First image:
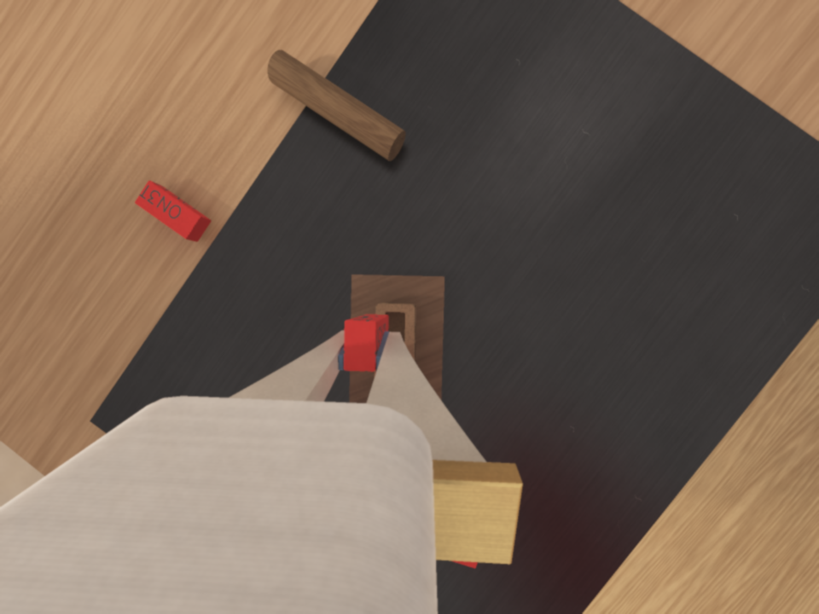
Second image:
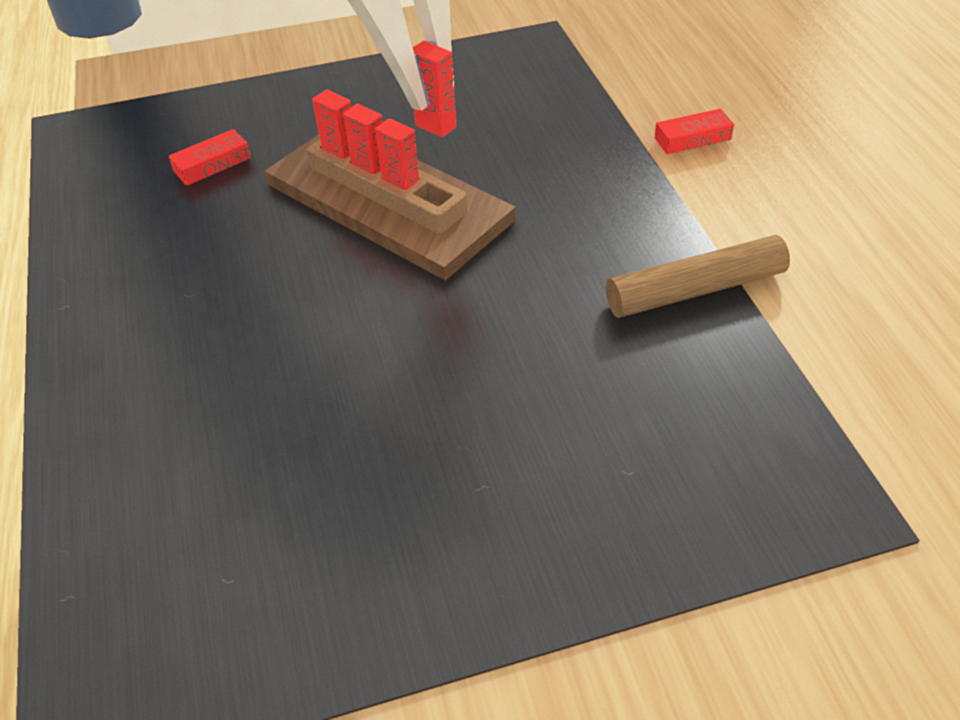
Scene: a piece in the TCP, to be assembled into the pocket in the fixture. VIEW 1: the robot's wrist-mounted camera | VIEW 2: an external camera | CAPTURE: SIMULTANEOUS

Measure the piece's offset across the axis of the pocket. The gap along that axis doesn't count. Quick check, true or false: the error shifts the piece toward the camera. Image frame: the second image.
False
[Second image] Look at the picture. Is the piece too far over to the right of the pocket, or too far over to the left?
right
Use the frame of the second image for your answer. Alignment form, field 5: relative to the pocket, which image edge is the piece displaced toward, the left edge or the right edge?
Right edge
